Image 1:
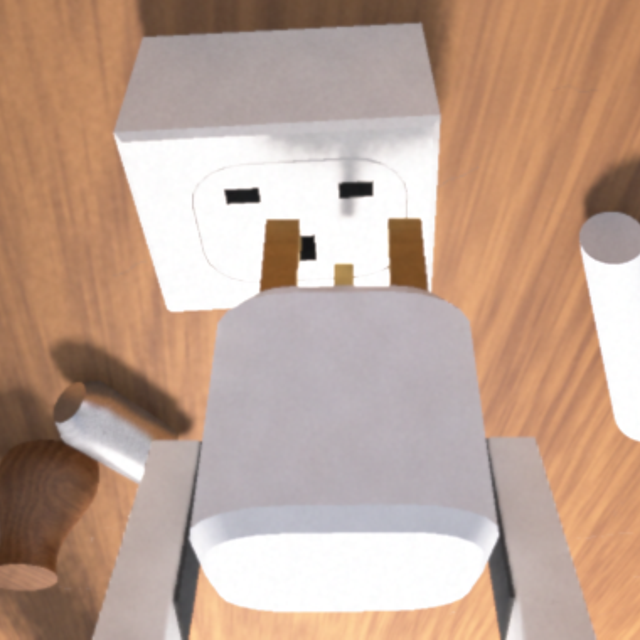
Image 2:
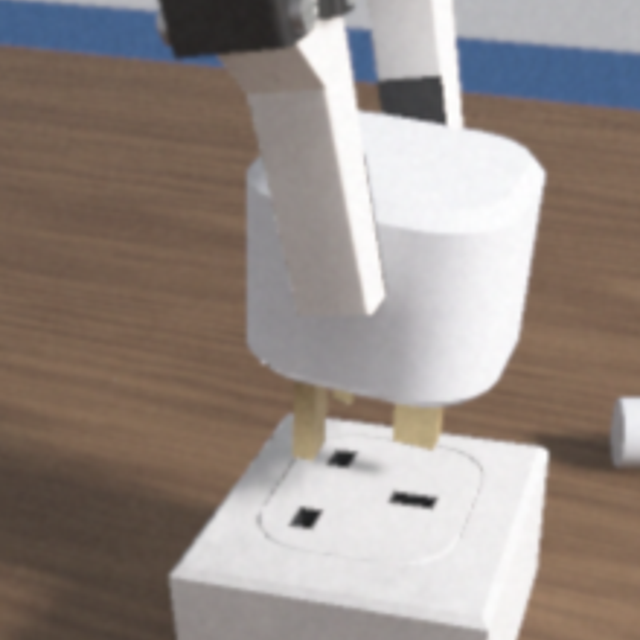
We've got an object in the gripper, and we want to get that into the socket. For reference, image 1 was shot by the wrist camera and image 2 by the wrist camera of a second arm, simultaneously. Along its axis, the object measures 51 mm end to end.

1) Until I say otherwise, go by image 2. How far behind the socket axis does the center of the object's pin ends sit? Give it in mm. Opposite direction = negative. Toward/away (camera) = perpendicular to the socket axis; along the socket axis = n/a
8
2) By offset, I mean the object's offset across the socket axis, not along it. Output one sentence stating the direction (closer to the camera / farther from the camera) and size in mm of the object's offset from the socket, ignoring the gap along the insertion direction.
The object is 8 mm farther from the camera.
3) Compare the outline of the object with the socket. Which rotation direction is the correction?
Counterclockwise
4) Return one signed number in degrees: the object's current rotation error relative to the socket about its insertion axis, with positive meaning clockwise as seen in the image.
2
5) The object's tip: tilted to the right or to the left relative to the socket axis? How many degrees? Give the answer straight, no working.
left, 4°
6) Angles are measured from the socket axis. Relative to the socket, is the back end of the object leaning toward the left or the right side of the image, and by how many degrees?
Toward the right side, 4 degrees
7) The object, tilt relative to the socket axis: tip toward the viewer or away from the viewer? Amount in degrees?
away, 3°
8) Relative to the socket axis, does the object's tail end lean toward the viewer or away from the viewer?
toward
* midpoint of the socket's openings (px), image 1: [302, 224]
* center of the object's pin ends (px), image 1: [343, 251]
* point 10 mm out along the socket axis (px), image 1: [302, 266]
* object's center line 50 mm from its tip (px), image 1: [344, 565]
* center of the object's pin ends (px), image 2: [377, 433]
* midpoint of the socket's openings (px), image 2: [373, 494]
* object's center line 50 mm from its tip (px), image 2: [399, 166]
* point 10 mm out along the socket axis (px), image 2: [373, 446]
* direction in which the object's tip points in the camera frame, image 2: [-0.07, 0.77, 0.63]
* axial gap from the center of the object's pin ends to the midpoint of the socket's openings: 8 mm
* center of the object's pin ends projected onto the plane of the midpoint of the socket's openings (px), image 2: [377, 471]
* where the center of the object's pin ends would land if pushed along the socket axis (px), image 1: [342, 217]
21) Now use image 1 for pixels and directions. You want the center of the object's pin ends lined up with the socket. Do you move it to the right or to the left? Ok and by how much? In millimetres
left, 8 mm
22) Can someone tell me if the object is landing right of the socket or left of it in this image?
It's landing right of it.
